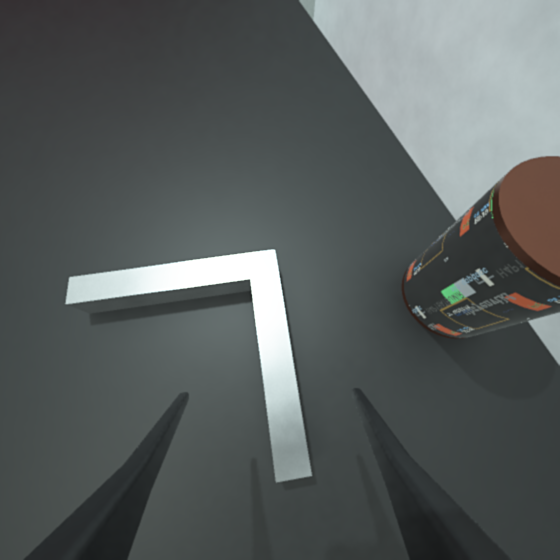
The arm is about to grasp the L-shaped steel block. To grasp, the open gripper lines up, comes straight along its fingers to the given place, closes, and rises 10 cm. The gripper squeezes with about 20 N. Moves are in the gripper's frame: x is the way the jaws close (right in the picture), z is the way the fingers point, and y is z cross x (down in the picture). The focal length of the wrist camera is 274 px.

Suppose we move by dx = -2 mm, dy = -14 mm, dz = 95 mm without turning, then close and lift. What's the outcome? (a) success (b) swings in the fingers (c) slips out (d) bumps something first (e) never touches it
e

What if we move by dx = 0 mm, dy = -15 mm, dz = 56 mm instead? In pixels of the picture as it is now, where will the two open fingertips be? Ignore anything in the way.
(216, 311) and (326, 309)

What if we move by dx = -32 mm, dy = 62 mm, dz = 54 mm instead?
(174, 427) and (274, 424)

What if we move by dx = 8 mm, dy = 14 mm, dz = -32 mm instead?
(189, 505) and (407, 498)

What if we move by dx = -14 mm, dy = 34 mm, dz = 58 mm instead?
(200, 384) and (302, 382)

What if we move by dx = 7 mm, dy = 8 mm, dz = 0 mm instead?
(208, 412) and (367, 408)

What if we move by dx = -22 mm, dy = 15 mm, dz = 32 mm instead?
(168, 383) and (292, 380)

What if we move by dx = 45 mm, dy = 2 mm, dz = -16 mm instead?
(308, 429) and (495, 424)

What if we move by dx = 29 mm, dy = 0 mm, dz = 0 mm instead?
(262, 394) and (423, 389)
